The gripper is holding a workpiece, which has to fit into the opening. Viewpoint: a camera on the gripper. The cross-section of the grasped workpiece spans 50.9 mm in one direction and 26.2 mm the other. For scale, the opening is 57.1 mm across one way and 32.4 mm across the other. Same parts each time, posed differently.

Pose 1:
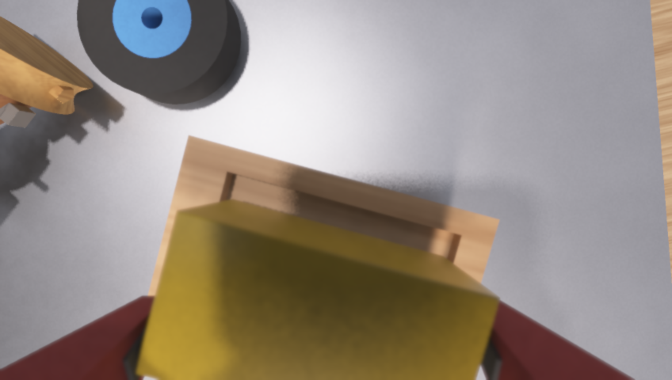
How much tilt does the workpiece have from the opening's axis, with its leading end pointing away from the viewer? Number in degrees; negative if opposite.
0
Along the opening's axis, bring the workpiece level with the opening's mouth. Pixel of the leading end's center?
(323, 280)

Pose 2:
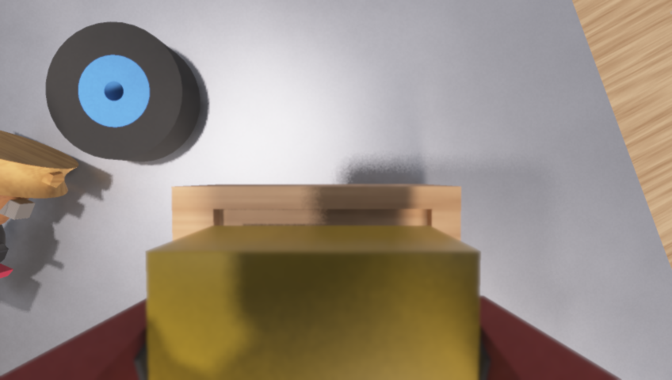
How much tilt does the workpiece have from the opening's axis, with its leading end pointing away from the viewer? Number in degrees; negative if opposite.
0
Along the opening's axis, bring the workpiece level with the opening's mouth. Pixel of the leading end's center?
(322, 270)

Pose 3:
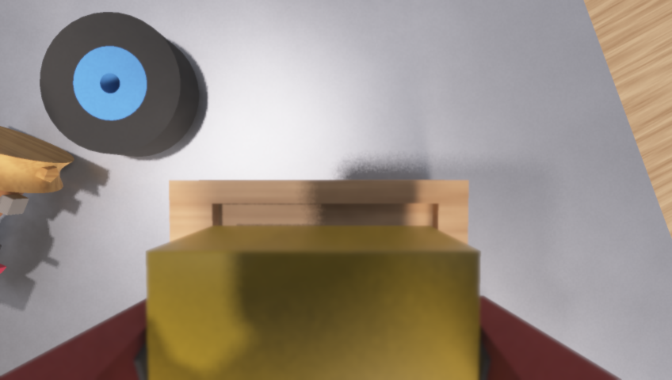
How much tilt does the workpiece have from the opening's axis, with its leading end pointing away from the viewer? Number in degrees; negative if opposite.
0
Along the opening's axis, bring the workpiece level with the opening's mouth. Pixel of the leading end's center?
(322, 273)

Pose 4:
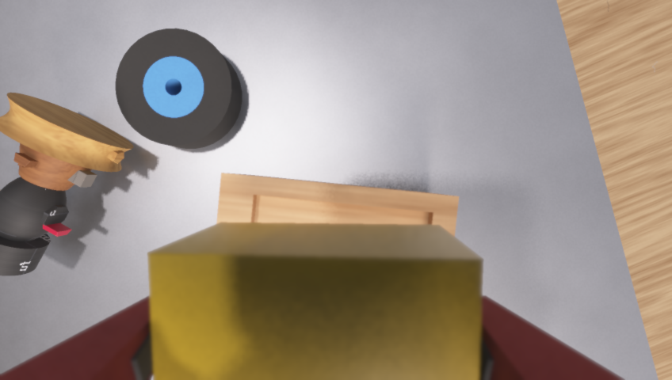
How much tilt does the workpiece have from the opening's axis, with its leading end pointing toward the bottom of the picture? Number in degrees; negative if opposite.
-3
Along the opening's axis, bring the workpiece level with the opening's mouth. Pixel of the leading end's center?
(329, 253)

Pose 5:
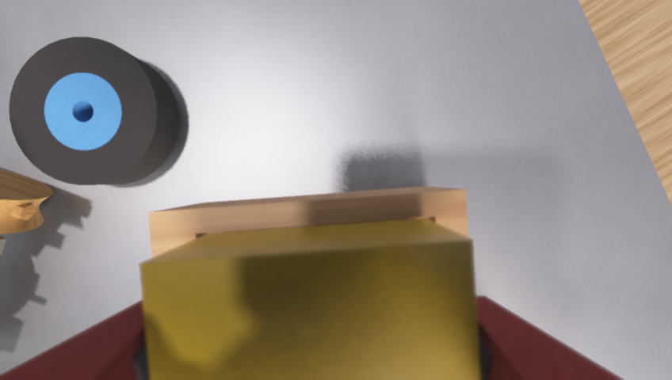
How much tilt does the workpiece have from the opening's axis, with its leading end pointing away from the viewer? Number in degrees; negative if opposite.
0
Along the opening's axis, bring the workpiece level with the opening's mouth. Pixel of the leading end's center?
(320, 279)

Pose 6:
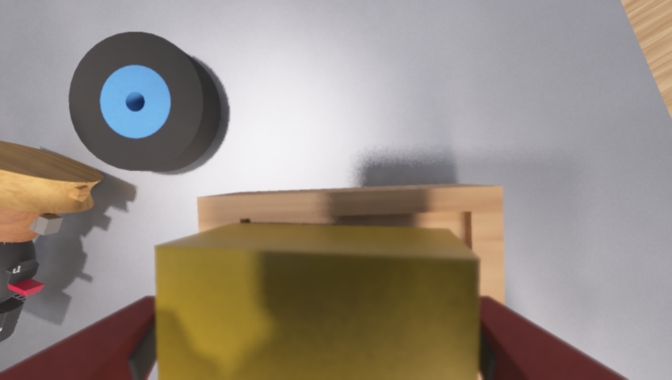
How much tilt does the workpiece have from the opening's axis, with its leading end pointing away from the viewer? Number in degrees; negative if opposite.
-1
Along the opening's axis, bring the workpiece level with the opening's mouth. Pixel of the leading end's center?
(335, 274)

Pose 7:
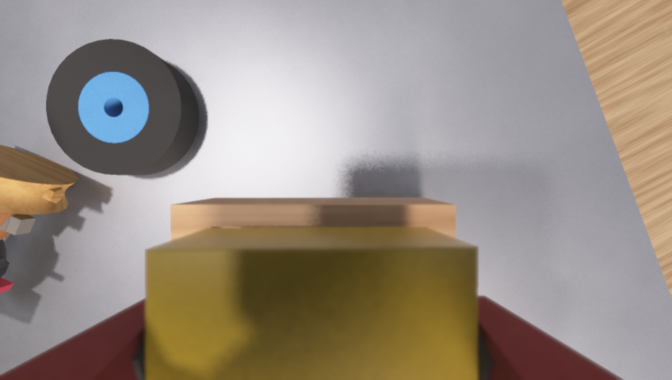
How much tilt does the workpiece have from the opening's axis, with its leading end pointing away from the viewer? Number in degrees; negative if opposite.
2
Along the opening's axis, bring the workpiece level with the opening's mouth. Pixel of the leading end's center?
(319, 270)

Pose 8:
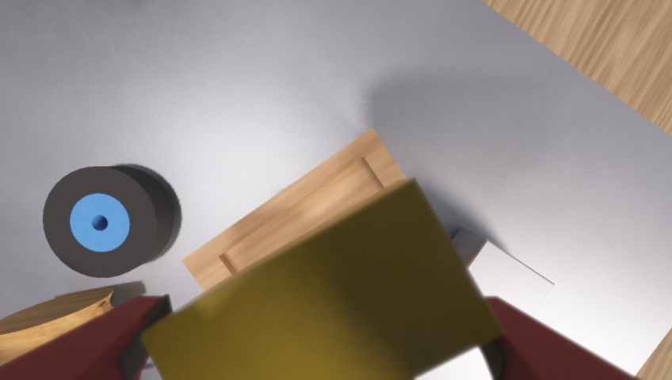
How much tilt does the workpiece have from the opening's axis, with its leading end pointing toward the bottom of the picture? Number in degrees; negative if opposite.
4
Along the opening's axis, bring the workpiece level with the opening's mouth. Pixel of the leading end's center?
(332, 248)
